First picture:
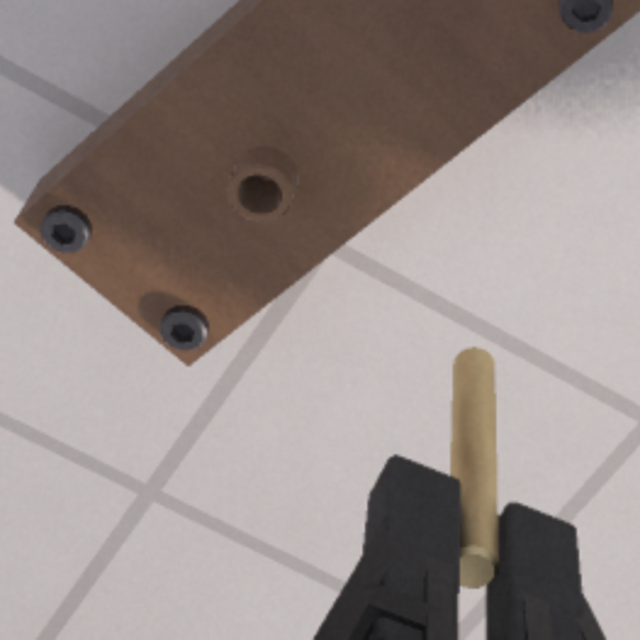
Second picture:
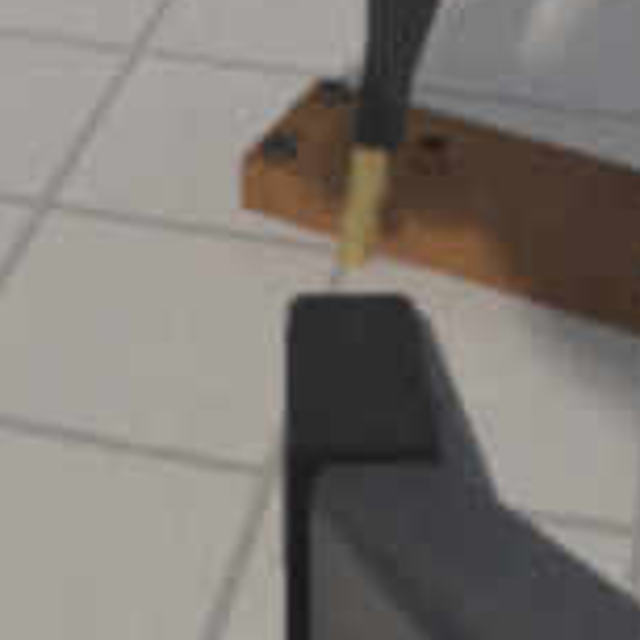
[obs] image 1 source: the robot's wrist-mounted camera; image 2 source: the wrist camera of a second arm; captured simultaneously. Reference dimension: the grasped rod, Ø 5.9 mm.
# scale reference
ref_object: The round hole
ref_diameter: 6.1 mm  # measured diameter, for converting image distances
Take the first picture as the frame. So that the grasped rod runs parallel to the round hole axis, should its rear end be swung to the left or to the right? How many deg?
Left, 1 degree

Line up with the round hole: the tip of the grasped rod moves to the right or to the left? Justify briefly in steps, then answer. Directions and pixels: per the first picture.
Tip at (474, 363), round hole at (259, 194)
Gap along the axis ≈ 0.4 mm
Pushed straight in, it lands at (474, 361)
Its miss has a component of 241.9 px to the right
Scale that way ≈ 7.31 px/mm
Offset = 241.9 / 7.31 = 33.1 mm
=> Left

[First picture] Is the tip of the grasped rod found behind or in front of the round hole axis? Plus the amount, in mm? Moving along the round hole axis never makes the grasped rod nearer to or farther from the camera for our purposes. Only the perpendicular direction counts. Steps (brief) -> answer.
The first picture: tip at (474, 363), round hole at (259, 194)
The second picture: tip at (353, 261), round hole at (432, 144)
Let g be the gap along the axis, d the offset away from the first picture's camera, and s the offset to the right in the first picture
s ≈ 33.1 mm
In the first picture it looks 13.0 mm out along the axis: 0.56 g + 0.82 d - 0.13 s = 13.0
In the second picture it looks -20.5 mm out along the axis: 0.83 g - 0.14 d - 0.54 s = -20.5
Solving: g = 0.4 mm, d = 20.9 mm
=> Behind, 20.9 mm

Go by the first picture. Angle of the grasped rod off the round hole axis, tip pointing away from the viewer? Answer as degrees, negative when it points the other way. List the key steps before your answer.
If it were straight, the grasped rod would be seen about 39° from end-on
It's seen about 33° from end-on
Its rear end leans 39 - 33 = 6° toward the viewer, so its tip points away from the viewer
=> 6
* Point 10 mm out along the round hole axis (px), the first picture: (245, 237)
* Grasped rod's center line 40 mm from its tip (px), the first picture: (473, 563)
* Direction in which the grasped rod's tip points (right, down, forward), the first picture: [0.00, -0.34, 0.94]
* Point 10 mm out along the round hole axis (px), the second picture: (435, 99)
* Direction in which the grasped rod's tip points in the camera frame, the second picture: [-0.12, 0.85, 0.52]
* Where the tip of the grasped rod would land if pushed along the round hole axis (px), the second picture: (353, 263)
